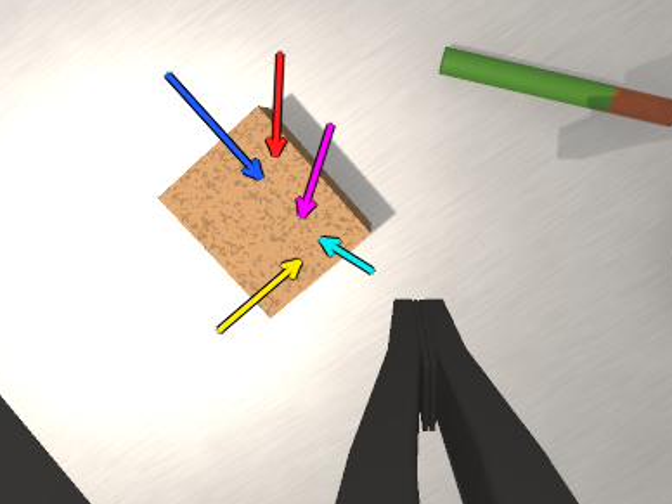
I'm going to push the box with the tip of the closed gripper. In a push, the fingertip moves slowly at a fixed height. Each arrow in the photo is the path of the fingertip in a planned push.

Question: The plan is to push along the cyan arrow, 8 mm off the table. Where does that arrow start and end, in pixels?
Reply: From [371, 270] to [322, 240]

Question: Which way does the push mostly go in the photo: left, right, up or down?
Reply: left

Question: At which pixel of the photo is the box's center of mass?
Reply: [270, 211]

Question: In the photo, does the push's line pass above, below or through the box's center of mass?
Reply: Through it

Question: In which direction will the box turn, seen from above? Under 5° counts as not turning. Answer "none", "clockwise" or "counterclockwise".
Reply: none
